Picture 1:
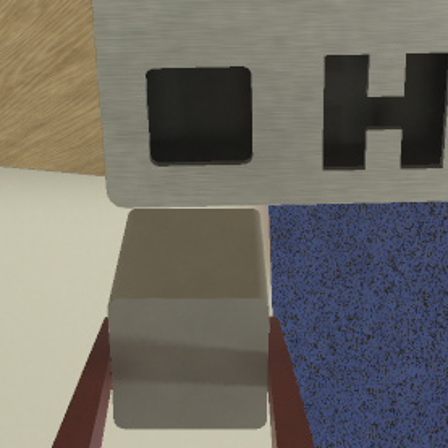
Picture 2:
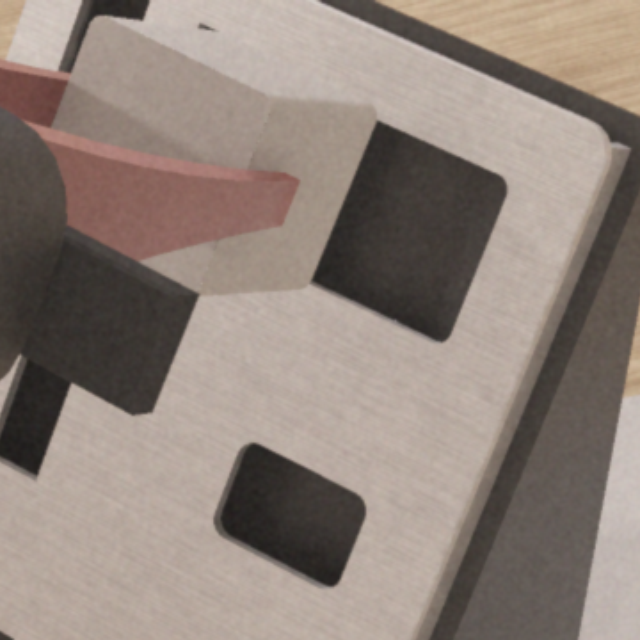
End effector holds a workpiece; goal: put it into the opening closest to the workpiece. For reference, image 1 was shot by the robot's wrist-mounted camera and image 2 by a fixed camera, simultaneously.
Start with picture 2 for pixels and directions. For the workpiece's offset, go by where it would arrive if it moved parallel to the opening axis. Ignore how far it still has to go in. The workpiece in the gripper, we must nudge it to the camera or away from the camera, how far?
Away from the camera, 5 mm.
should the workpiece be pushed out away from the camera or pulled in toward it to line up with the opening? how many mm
pushed out away from the camera, 5 mm
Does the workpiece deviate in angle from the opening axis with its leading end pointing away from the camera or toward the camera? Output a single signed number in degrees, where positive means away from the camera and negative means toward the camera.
0
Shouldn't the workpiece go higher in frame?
No
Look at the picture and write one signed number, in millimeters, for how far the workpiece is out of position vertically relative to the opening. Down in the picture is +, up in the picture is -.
-13 mm
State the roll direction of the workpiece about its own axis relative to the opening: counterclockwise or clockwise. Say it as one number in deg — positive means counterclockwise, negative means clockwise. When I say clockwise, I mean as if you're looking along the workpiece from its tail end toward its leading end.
-1
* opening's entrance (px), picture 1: (199, 117)
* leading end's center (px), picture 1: (195, 266)
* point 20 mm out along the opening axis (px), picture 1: (198, 139)
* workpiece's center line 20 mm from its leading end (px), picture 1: (192, 309)
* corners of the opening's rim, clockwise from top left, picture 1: (144, 68), (251, 66), (252, 164), (150, 166)
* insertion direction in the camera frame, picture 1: [0.00, -0.35, 0.93]
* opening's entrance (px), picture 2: (401, 229)
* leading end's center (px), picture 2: (259, 160)
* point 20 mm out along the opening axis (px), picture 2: (361, 230)
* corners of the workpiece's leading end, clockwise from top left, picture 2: (213, 27), (381, 108), (305, 294), (142, 210)
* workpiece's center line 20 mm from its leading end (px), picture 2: (207, 158)
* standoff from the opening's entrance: 76 mm
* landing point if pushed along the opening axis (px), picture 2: (425, 166)
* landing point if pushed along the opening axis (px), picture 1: (201, 153)
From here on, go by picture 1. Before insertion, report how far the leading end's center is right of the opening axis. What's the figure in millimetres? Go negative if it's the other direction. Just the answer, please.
1
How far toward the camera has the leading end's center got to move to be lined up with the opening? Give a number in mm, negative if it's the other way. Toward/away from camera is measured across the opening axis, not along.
13
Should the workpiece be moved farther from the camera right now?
No
